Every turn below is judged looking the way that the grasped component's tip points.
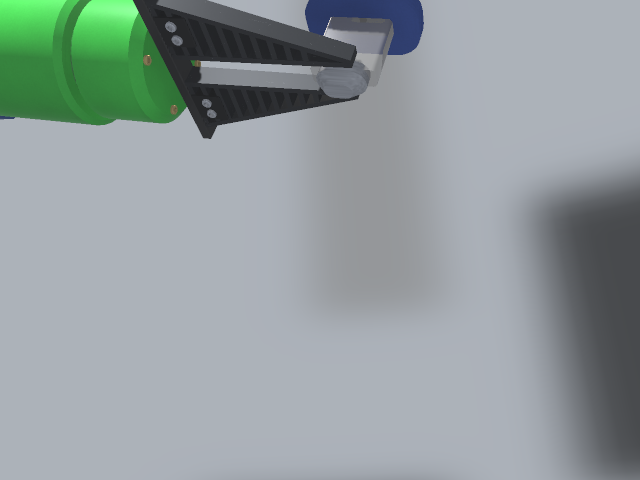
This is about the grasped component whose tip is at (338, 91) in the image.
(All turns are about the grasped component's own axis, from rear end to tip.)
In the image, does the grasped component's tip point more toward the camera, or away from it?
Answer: toward
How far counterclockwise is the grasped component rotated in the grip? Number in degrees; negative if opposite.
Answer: 0
